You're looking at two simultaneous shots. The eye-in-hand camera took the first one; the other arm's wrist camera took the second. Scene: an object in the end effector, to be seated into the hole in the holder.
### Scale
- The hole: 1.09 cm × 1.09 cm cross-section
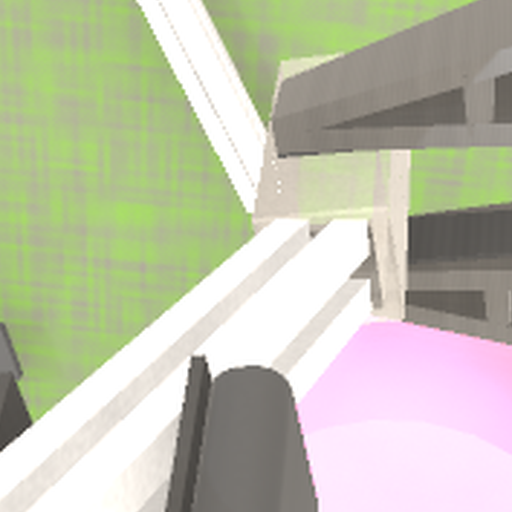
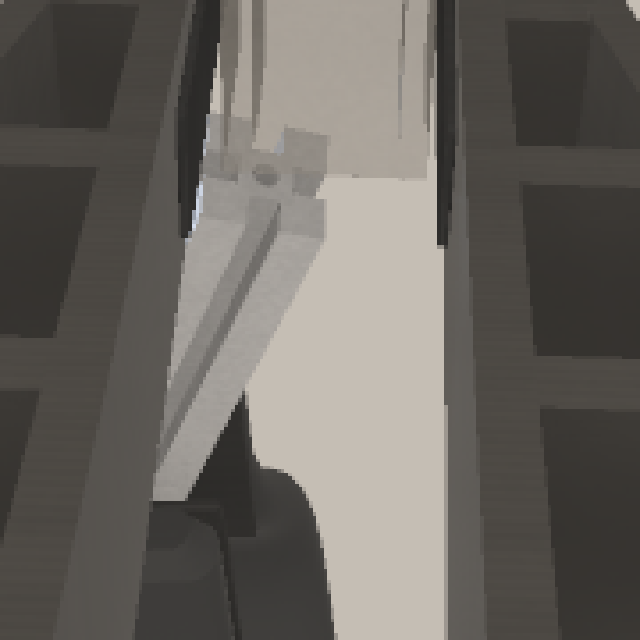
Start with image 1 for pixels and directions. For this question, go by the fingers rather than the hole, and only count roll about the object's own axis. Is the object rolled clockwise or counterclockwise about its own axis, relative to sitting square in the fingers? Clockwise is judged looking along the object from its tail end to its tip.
Clockwise
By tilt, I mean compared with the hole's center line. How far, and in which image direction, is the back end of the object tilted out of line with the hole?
14° to the left
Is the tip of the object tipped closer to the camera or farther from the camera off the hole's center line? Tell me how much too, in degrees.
Farther, 14 deg
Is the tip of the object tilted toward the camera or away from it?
away
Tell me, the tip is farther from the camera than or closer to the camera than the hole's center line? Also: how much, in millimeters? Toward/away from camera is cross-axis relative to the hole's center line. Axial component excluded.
Closer, 5 mm
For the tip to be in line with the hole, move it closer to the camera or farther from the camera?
Farther
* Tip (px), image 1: (323, 265)
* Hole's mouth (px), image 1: (329, 272)
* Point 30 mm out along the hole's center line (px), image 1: (311, 440)
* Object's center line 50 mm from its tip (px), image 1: (145, 449)
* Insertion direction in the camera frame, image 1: [0.06, -0.65, 0.76]
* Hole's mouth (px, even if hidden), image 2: (328, 112)
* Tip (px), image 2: (266, 174)
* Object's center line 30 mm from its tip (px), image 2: (176, 363)
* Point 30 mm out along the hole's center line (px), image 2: (321, 378)
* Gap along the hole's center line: 6 mm
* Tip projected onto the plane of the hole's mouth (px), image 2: (266, 113)
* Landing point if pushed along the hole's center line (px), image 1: (327, 234)
